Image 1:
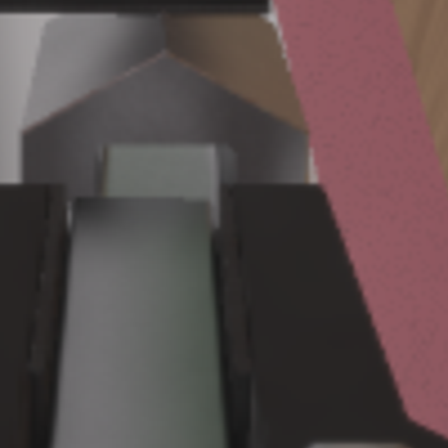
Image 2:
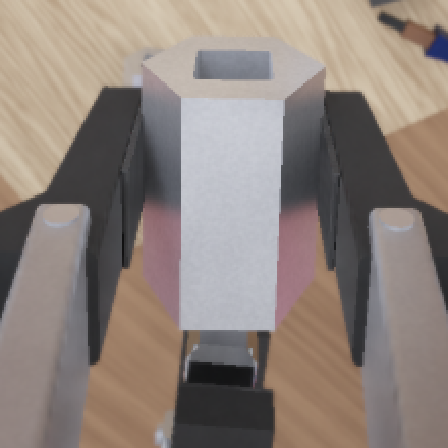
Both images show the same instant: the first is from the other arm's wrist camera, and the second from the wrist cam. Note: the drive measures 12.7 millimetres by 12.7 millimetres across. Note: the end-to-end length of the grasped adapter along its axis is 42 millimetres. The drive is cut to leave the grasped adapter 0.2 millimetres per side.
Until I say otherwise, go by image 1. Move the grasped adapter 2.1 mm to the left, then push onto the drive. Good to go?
No. Tilt the grasped adapter's back end 5° toward the viewer, pivoting on its leading end. Then make that move, and push it straight on.
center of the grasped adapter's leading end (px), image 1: (164,212)
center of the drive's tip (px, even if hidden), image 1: (141,254)
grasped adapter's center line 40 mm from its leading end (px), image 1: (159,93)
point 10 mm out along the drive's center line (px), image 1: (141,206)
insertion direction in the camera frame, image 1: [0.02, 0.24, -0.97]
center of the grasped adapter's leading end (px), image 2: (228,278)
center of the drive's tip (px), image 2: (223,328)
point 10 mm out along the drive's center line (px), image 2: (230,281)
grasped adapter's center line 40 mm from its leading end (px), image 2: (233,75)
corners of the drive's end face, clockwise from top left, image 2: (196,306), (252,311), (252,352), (193,347)
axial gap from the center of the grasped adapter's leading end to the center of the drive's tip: 9.0 mm
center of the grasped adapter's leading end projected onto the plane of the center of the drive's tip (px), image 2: (223,320)
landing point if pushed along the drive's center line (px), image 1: (165,256)

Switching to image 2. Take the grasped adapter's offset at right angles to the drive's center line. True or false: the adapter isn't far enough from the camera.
False
